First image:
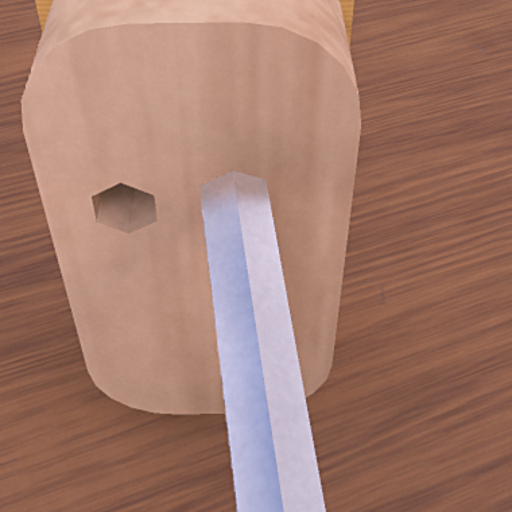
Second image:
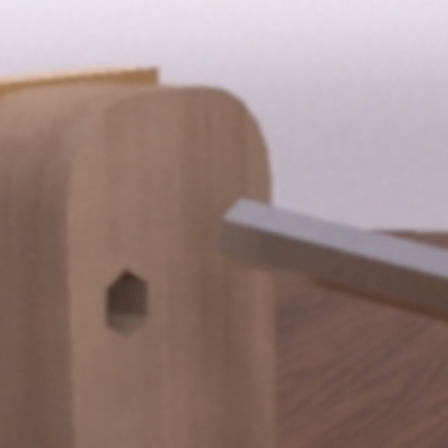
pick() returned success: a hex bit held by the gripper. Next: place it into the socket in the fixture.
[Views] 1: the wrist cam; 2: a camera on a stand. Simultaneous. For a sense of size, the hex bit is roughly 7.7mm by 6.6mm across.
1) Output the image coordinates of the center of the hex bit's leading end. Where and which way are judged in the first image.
[232, 190]

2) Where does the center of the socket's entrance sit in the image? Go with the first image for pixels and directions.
[125, 208]

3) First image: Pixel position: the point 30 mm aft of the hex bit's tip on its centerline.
[276, 487]

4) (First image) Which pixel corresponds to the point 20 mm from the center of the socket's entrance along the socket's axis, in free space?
[105, 355]

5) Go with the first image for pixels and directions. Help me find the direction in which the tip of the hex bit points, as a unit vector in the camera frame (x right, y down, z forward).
[-0.13, -0.81, 0.57]

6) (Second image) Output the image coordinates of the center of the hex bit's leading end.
[233, 230]

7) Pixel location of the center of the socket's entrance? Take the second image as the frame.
[126, 303]

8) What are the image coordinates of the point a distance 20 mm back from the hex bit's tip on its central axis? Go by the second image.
[390, 271]

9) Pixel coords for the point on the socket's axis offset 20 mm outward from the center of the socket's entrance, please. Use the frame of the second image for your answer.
[269, 321]

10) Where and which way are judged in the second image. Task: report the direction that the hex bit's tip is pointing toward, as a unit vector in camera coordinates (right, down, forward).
[-0.71, -0.22, 0.67]

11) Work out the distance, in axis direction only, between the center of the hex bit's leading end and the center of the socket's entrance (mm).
5.2 mm

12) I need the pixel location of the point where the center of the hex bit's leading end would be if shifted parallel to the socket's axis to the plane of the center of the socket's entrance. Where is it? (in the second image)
[198, 226]

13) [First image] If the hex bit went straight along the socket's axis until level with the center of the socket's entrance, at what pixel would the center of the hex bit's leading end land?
[232, 157]

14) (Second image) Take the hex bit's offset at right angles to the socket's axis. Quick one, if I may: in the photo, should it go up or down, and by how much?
Down, 9.6 mm

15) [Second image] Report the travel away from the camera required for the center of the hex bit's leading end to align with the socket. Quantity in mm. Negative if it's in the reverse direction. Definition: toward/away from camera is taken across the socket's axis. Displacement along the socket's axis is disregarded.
-10.6

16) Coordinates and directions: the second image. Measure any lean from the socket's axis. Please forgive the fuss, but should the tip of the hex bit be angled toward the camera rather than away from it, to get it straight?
No

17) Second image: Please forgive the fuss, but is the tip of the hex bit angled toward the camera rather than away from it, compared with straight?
Yes

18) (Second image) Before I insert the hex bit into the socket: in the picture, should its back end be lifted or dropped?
Lifted

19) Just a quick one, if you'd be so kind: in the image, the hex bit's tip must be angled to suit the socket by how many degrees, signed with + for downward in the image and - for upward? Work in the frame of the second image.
+8°

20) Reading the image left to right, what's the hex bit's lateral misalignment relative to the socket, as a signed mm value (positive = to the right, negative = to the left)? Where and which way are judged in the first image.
+11.3 mm

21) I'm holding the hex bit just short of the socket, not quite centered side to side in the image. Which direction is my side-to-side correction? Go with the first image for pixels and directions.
Leftward.

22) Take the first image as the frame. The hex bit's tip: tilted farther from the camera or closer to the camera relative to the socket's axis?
closer
